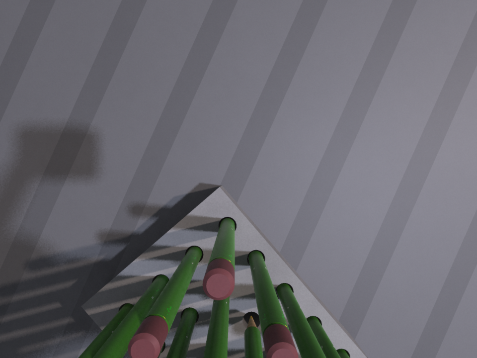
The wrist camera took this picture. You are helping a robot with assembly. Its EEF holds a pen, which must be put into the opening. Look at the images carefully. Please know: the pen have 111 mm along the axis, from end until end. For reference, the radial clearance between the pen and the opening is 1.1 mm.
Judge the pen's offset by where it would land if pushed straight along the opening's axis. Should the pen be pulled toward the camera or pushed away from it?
pushed
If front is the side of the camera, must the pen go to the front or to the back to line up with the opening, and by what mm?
To the back, 2.9 mm.
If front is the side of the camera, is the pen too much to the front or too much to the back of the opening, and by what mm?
Too much to the front, 2.9 mm.
